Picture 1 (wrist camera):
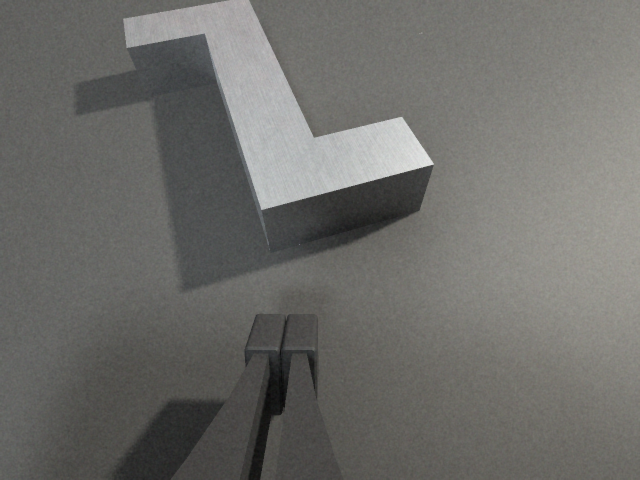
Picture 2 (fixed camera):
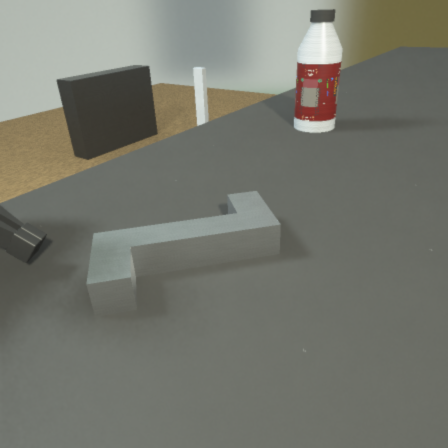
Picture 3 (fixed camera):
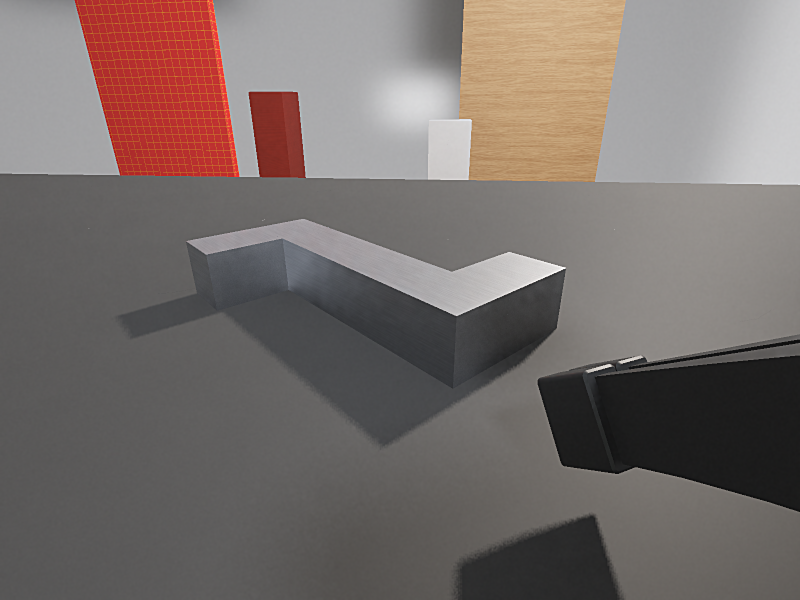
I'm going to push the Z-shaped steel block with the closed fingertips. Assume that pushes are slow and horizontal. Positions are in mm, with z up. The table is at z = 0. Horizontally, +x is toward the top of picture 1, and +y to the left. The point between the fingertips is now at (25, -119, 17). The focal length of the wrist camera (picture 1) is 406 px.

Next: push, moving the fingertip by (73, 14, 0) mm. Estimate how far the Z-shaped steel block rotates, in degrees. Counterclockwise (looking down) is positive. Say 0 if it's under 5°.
0
